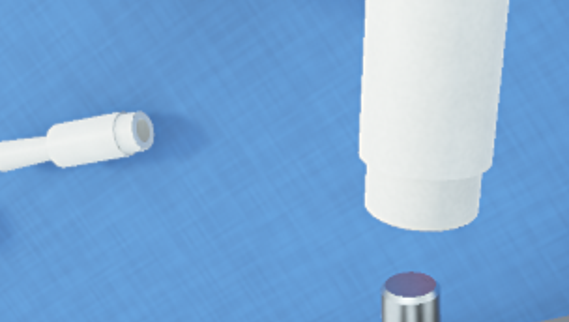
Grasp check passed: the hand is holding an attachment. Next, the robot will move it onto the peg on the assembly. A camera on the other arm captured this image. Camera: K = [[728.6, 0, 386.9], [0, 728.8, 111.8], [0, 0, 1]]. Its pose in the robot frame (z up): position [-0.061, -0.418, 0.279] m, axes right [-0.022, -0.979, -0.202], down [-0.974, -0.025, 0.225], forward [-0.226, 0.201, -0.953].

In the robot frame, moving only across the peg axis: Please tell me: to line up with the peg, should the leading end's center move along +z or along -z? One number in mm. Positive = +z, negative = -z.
+0.3
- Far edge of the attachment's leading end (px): (420, 185)

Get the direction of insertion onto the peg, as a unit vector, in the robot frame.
[-1.00, 0.00, -0.05]
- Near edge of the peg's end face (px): (410, 297)
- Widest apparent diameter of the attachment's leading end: 113 px
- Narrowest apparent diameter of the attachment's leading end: 46 px
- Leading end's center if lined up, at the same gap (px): (408, 207)

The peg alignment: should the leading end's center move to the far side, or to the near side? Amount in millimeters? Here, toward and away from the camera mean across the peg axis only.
0.0 mm

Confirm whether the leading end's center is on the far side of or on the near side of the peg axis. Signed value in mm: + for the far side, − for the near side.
0.0
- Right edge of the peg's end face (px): (436, 283)
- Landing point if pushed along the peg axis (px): (422, 284)
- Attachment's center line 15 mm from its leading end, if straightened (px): (419, 107)

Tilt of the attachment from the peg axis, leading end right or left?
Left
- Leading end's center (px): (421, 207)
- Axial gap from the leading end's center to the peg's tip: 12.5 mm

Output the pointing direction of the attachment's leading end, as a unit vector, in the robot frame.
[-1.00, 0.09, -0.04]
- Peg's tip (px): (410, 284)

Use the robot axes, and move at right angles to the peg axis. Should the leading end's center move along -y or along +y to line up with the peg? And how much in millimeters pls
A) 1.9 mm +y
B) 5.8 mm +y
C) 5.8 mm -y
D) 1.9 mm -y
A
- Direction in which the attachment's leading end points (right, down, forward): [-0.06, 0.96, 0.28]
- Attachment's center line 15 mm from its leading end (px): (428, 108)
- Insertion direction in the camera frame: [0.03, 0.96, 0.28]

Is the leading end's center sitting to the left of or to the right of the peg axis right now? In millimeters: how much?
1.9 mm right
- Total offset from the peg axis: 1.9 mm
